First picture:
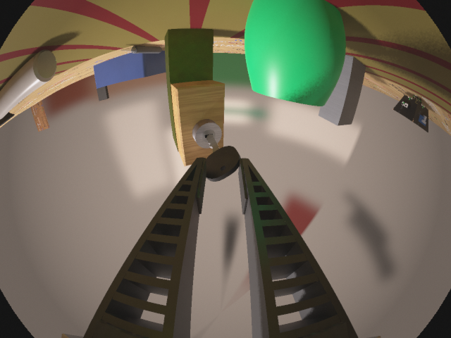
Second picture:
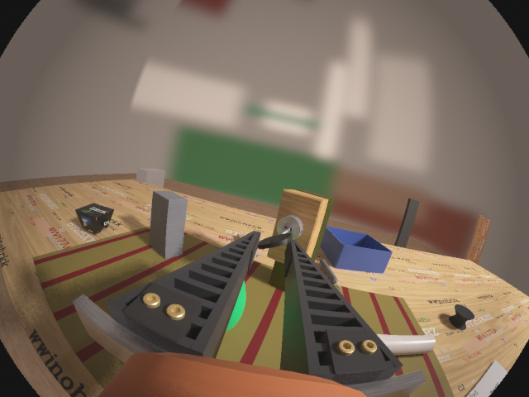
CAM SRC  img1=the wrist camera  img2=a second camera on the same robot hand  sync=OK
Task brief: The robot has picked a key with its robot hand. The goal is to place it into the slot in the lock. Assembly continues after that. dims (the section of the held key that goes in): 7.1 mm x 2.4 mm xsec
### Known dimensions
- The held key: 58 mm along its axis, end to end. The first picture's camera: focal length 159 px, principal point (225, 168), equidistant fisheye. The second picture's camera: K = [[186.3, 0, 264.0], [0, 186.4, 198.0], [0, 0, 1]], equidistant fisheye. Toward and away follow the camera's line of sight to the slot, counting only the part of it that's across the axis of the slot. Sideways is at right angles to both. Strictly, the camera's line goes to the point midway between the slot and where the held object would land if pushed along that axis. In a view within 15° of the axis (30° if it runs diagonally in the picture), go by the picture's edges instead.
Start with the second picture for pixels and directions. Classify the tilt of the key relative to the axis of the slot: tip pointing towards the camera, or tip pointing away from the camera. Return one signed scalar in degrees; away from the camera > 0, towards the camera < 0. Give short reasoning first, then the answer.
Tip at (287, 228)
50 mm back along its center line: (272, 242)
If it were straight, that would be at (264, 239)
The difference has a component of 5.8 px towards the camera
At about 1.08 px/mm, that's 5.8 / 1.08 = 5.4 mm
Its tail end leans asin(5.4 / 50) = 6° that way, so its tip points away from the camera
Answer: 6

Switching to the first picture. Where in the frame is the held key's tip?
(209, 136)

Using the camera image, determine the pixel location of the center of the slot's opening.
(208, 135)

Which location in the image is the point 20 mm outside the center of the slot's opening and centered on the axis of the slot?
(216, 145)

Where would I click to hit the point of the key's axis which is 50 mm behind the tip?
(223, 167)

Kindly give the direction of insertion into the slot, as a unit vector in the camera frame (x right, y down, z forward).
[-0.41, -0.57, 0.71]

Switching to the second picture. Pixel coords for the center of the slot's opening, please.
(288, 228)

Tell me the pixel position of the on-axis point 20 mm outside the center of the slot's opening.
(280, 232)

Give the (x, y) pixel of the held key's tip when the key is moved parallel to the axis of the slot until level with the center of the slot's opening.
(288, 228)

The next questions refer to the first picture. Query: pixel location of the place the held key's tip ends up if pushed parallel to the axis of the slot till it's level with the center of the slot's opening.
(208, 135)
